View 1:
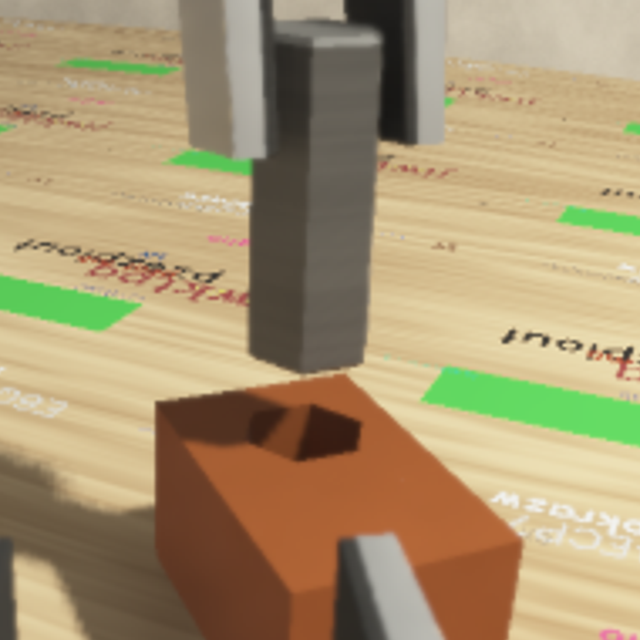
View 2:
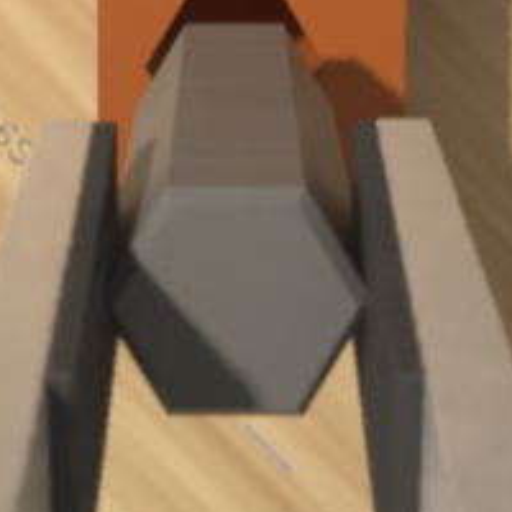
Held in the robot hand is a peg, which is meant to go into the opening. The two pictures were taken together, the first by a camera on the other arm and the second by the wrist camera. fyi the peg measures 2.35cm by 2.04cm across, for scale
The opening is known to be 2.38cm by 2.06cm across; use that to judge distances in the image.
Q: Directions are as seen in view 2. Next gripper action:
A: It's lined up and straight, so slide it straight in.
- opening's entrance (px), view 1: (304, 431)
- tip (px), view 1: (308, 350)
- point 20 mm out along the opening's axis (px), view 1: (308, 330)
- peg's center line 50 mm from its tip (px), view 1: (318, 72)
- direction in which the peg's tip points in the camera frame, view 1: [0.00, 0.93, 0.36]
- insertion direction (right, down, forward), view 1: [0.00, 0.93, 0.35]
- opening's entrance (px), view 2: (235, 66)
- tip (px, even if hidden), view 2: (234, 104)
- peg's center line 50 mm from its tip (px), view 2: (235, 272)
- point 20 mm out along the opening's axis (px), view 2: (235, 114)
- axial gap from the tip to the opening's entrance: 16.1 mm
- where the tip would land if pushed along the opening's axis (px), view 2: (234, 67)
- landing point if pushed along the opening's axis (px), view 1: (304, 431)
